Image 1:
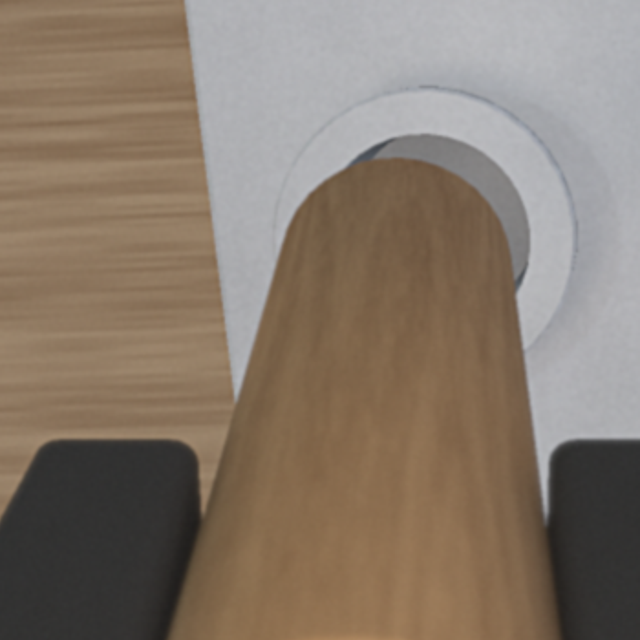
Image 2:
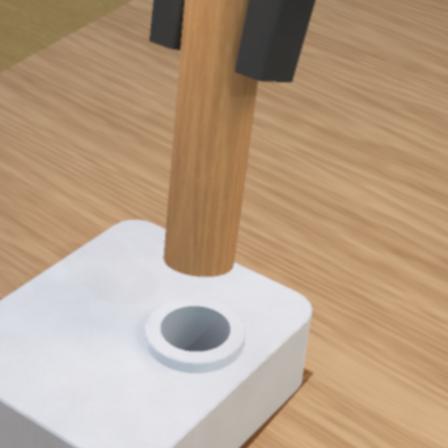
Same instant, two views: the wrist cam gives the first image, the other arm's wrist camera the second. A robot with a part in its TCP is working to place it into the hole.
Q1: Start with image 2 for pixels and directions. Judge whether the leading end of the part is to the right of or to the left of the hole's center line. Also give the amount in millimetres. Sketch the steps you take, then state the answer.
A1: Tip at (198, 261), hole at (195, 328)
Gap along the axis ≈ 26.2 mm
Pushed straight in, it lands at (196, 328)
Its miss has a component of 0.9 px right
Scale that way ≈ 3.16 px/mm
Offset = 0.9 / 3.16 = 0.3 mm
Final answer: right, 0.3 mm

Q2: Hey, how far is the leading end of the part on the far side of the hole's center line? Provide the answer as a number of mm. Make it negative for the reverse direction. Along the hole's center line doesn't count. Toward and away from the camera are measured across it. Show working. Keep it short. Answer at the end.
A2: Tip at (198, 261), hole at (195, 328)
Gap along the axis ≈ 26.2 mm
Pushed straight in, it lands at (196, 328)
Its miss has a component of 0.2 px to the far side
Scale that way ≈ 2.06 px/mm
Offset = 0.2 / 2.06 = 0.1 mm
Final answer: 0.1

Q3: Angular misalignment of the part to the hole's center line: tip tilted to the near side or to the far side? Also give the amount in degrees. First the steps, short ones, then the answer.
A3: Tip at (198, 261)
50 mm back along its center line: (216, 91)
If it were straight, that would be at (203, 103)
The difference has a component of 17.1 px to the far side
At about 1.8 px/mm, that's 17.1 / 1.8 = 9.5 mm
Its back end leans asin(9.5 / 50) = 11° that way, so its tip points to the near side
Final answer: near side, 11 degrees

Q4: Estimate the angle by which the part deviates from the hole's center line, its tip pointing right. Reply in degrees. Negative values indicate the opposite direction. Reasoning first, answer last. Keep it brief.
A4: Tip at (198, 261)
50 mm back along its center line: (216, 91)
If it were straight, that would be at (203, 103)
The difference has a component of 13.0 px right
At about 3.81 px/mm, that's 13.0 / 3.81 = 3.4 mm
Its back end leans asin(3.4 / 50) = 4° that way, so its tip points left
Final answer: -4
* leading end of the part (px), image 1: (395, 270)
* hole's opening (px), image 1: (422, 241)
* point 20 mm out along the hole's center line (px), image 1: (403, 260)
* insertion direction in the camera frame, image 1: [0.08, -0.09, 0.99]
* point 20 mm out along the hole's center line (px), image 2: (197, 277)
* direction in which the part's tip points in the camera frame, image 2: [-0.12, 0.83, 0.55]
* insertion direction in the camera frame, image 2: [-0.06, 0.71, 0.70]
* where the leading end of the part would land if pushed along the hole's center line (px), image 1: (421, 243)

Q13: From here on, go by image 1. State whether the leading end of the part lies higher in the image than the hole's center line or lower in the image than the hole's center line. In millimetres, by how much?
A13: lower, 0.3 mm

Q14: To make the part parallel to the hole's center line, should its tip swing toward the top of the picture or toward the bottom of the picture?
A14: down

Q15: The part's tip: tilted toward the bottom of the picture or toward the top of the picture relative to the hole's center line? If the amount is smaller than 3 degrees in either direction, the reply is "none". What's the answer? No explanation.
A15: up
